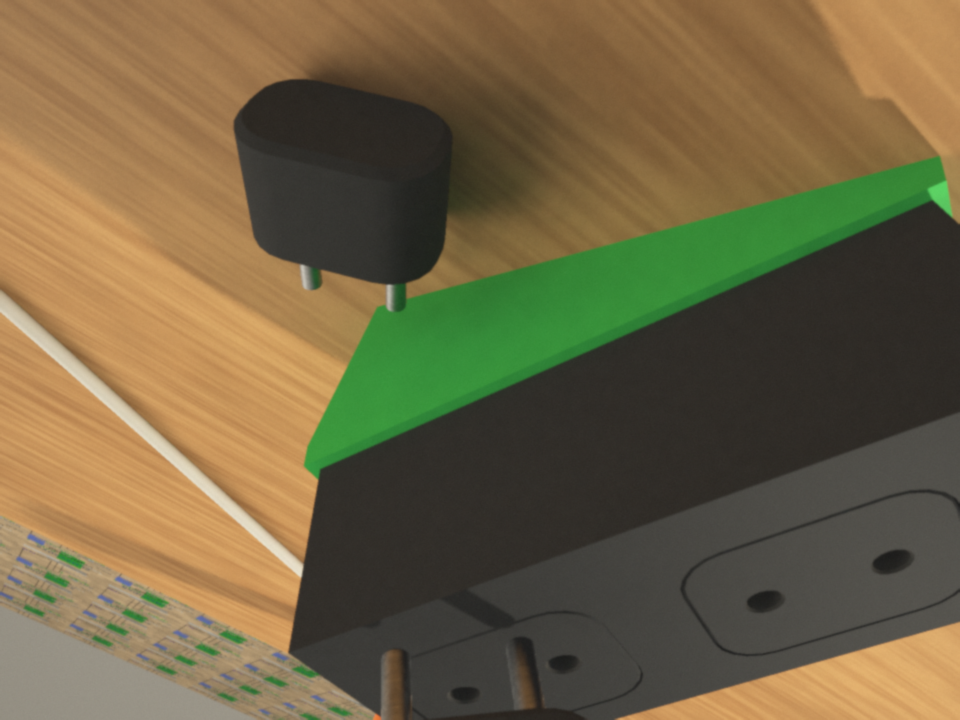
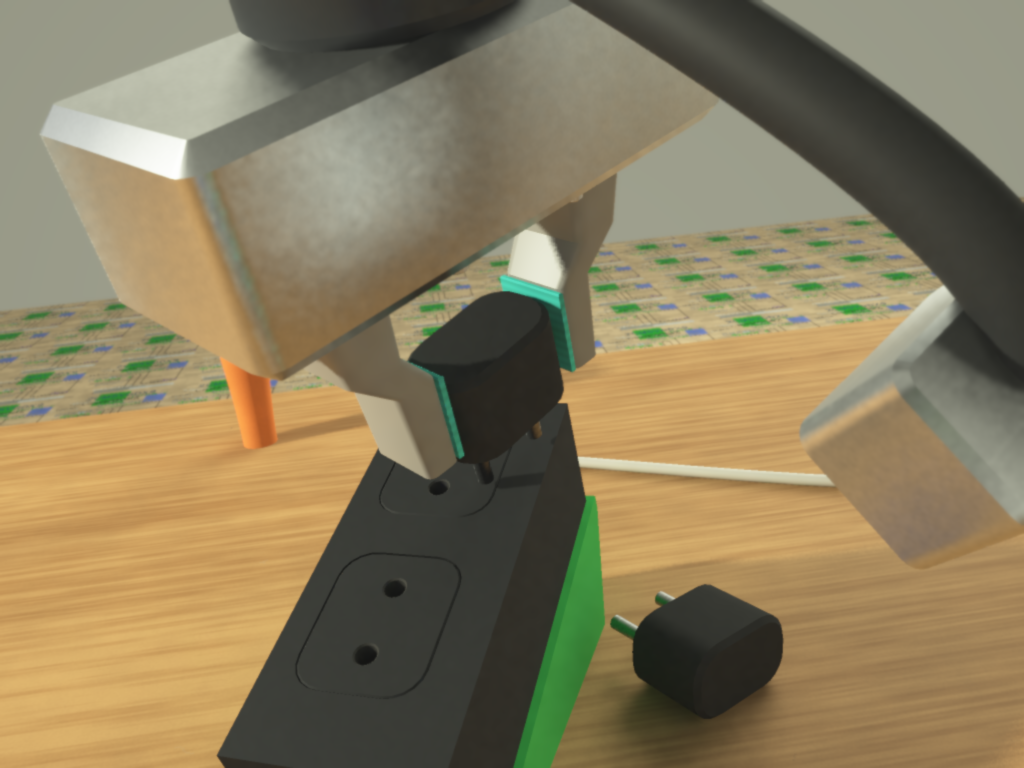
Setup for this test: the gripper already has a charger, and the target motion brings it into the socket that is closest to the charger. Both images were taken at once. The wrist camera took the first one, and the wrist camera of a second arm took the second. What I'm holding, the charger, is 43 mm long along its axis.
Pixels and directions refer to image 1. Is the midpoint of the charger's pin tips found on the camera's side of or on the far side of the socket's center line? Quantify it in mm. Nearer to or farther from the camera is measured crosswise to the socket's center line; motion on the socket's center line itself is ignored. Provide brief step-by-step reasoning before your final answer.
Image 1: tip at (458, 648), socket at (513, 680)
Image 2: tip at (510, 456), socket at (449, 462)
Let g be the gap along the axis, d the offset away from image 1's camera, and s the offset to the right in image 1
s ≈ -8.7 mm
In image 1 it looks -5.0 mm out along the axis: 0.89 g + 0.46 d + 0.02 s = -5.0
In image 2 it looks 15.9 mm across the axis (right is positive): -0.55 d - 0.83 s = 15.9
Solving: g = 2.7 mm, d = -15.8 mm
Answer: 15.8 mm to the camera's side
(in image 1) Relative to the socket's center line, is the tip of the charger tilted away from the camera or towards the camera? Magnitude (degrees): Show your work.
If it were straight, the charger would be seen about 61° from end-on
It's seen about 57° from end-on
Its tail end leans 61 - 57 = 4° towards the camera, so its tip points away from the camera
Answer: 4° away
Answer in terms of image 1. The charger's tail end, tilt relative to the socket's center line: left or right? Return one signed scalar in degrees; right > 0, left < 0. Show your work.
Tip at (458, 648)
10 mm back along its center line: (463, 711)
If it were straight, that would be at (459, 713)
The difference has a component of 4.7 px right
At about 7.0 px/mm, that's 4.7 / 7.0 = 0.7 mm
Its tail end leans asin(0.7 / 10) = 4° that way, so its tip points left
Answer: +4
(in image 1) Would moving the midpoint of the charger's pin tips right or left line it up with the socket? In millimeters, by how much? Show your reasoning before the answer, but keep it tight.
Tip at (458, 648), socket at (513, 680)
Gap along the axis ≈ 2.6 mm
Pushed straight in, it lands at (457, 632)
Its miss has a component of 53.2 px left
Scale that way ≈ 6.13 px/mm
Offset = 53.2 / 6.13 = 8.7 mm
Answer: 8.7 mm right
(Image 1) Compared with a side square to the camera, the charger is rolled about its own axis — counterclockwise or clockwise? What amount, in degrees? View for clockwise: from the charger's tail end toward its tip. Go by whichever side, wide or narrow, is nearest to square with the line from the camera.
2° clockwise
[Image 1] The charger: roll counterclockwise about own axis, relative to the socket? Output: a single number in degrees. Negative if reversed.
-29
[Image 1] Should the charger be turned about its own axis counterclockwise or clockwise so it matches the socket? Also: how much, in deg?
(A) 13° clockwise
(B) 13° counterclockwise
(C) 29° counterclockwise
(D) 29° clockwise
C
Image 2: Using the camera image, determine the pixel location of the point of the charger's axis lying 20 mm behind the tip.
(495, 403)
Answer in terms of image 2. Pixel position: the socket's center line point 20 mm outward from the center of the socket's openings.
(432, 406)
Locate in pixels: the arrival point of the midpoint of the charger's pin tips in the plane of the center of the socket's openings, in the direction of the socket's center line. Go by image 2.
(512, 464)
